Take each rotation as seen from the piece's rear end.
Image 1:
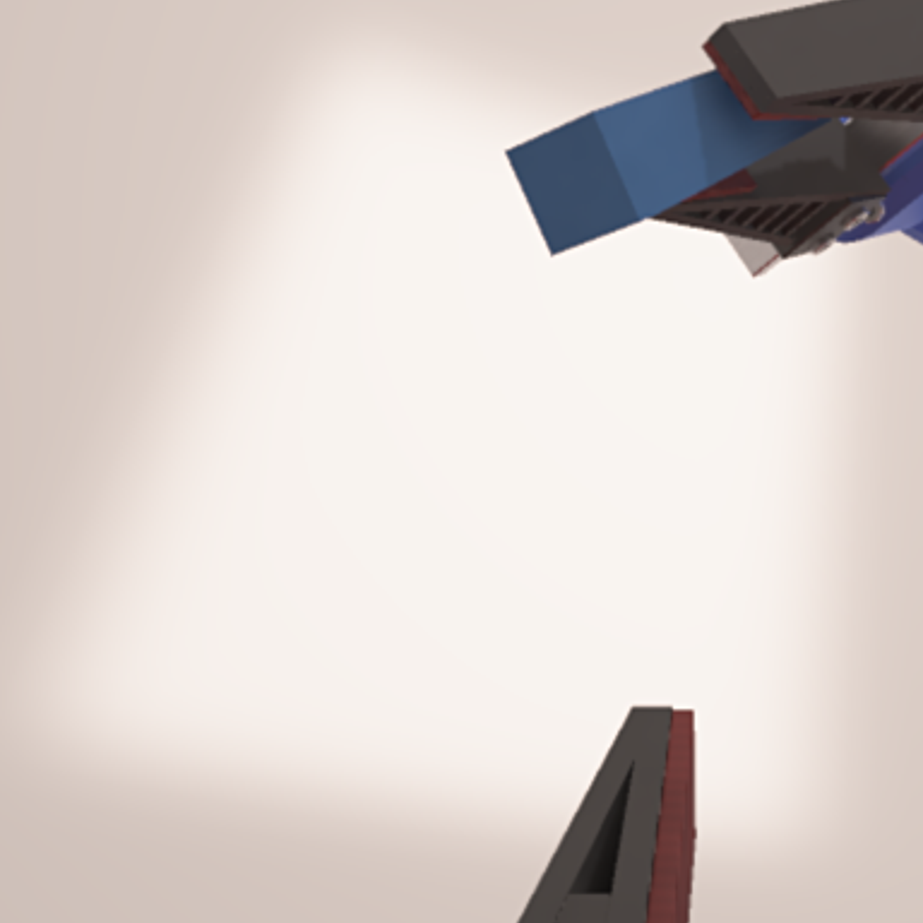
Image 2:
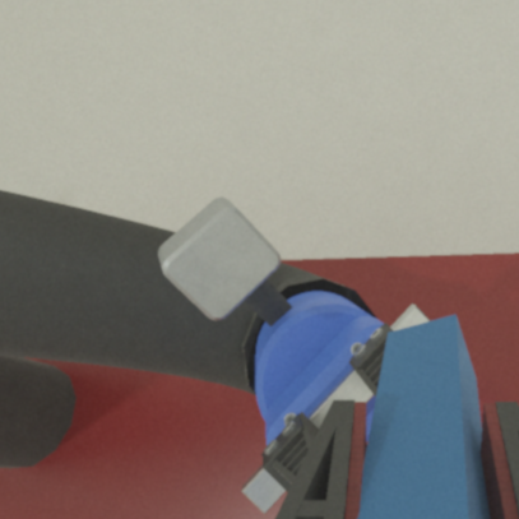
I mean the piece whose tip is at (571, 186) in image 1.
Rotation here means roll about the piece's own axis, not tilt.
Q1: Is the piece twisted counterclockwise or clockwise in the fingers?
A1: Counterclockwise

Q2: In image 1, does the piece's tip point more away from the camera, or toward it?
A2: Toward

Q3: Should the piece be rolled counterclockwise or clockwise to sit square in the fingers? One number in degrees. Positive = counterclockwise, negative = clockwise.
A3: -18
